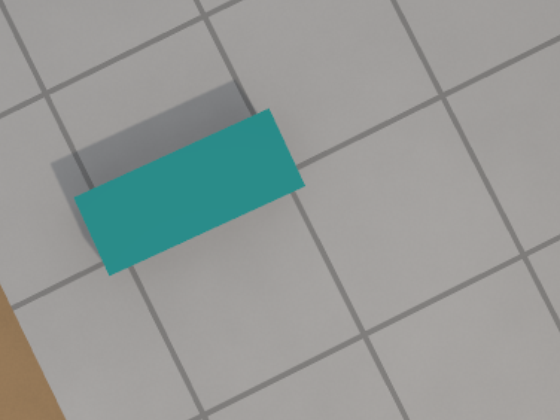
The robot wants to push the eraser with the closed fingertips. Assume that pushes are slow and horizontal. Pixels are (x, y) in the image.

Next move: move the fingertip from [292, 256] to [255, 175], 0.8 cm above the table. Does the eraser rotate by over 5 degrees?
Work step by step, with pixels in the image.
In the image, it goes mostly up.
The center of mass is at [187, 193].
The push's line passes right of the center of mass.
Pushing up, right of the center of mass, turns it counterclockwise.
Answer: Yes
